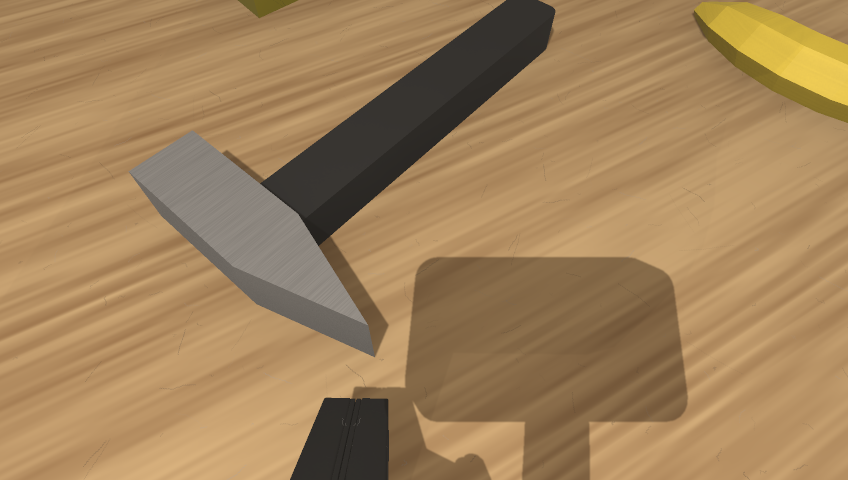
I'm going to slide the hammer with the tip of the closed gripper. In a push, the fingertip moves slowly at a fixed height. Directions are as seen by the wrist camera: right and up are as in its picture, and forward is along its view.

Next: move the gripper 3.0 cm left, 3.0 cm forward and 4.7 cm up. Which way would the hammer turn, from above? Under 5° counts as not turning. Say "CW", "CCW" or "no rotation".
CCW
